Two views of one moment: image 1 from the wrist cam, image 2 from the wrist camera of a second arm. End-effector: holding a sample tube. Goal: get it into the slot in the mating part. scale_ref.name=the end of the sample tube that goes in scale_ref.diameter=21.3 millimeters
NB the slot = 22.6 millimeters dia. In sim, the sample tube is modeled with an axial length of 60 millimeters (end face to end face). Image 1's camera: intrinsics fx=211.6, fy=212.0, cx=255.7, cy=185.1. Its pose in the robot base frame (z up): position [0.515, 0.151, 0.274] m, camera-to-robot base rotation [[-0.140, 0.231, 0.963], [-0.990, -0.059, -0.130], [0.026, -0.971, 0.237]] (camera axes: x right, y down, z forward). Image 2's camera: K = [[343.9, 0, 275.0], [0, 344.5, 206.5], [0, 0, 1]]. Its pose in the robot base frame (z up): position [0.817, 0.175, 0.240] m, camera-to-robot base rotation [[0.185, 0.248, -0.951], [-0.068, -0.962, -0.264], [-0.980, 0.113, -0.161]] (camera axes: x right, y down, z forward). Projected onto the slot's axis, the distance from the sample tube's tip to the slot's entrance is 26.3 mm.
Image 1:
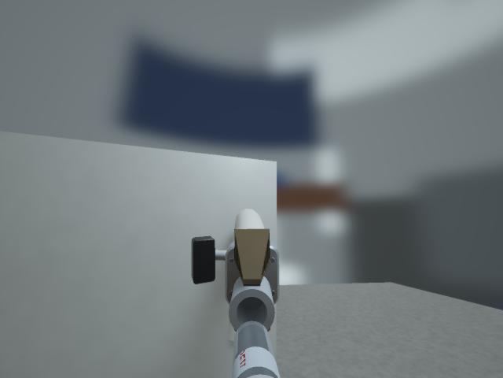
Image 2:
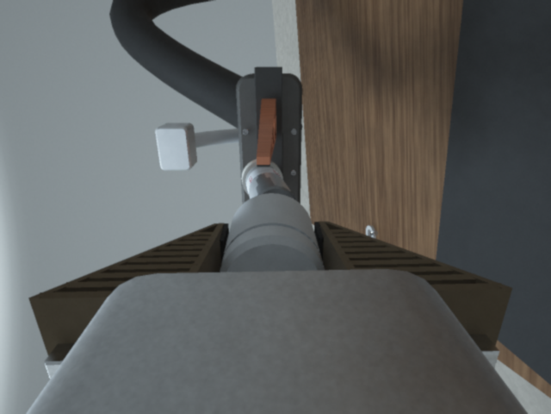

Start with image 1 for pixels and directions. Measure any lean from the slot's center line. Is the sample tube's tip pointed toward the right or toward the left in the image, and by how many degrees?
Toward the left, 3°

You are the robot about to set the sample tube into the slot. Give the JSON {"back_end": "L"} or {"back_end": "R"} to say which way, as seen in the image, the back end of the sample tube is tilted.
{"back_end": "R"}

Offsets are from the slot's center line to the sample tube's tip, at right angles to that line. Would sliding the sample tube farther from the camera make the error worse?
Yes

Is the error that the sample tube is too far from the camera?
Yes

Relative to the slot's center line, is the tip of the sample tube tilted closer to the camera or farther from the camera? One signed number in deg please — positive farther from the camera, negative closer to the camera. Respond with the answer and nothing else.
8
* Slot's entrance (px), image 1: x=251, y=312
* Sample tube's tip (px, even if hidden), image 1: x=251, y=339
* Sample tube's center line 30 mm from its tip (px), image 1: x=255, y=373
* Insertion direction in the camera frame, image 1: [-0.02, 0.06, 1.00]
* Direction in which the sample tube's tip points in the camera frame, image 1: [-0.07, 0.20, 0.98]
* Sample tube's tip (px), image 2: x=275, y=207
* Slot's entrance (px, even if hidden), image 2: x=271, y=231
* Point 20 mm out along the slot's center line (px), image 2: x=271, y=212
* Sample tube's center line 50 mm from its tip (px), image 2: x=263, y=181
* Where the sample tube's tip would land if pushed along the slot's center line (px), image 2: x=276, y=232
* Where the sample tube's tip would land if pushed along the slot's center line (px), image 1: x=251, y=315

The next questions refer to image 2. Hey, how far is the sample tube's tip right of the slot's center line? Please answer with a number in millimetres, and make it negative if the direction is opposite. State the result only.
2.1

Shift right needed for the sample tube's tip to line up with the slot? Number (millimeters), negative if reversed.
-2.1
